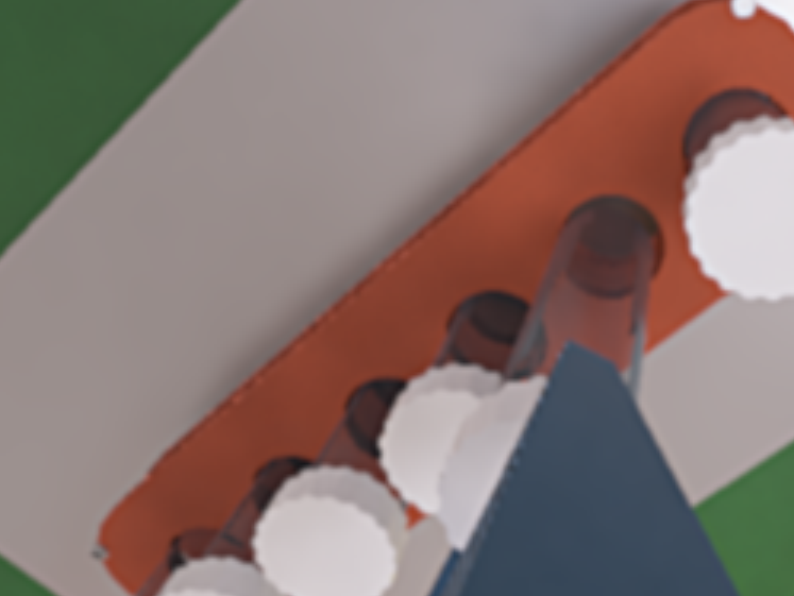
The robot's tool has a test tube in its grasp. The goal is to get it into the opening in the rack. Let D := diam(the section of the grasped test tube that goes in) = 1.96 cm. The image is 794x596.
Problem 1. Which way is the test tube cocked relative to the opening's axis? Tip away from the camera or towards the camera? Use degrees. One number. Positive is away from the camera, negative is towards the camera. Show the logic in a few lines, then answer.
If it were straight, the test tube would be seen about 17° from end-on
It's seen about 19° from end-on
Its tail end leans 19 - 17 = 2° away from the camera, so its tip points towards the camera
Answer: -2
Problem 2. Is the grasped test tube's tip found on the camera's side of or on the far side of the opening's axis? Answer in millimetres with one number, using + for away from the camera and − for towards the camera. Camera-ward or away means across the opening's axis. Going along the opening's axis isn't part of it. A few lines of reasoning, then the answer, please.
Tip at (605, 254), opening at (611, 248)
Gap along the axis ≈ 1.5 mm
Pushed straight in, it lands at (605, 252)
Its miss has a component of 5.0 px away from the camera
Scale that way ≈ 4.84 px/mm
Offset = 5.0 / 4.84 = 1.0 mm
Answer: 1.0
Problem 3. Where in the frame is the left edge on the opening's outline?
(557, 242)
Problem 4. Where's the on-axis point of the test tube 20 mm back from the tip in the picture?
(596, 289)
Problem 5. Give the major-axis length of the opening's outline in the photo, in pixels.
107
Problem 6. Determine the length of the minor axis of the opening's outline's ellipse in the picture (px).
104
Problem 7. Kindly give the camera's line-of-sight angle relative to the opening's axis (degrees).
17
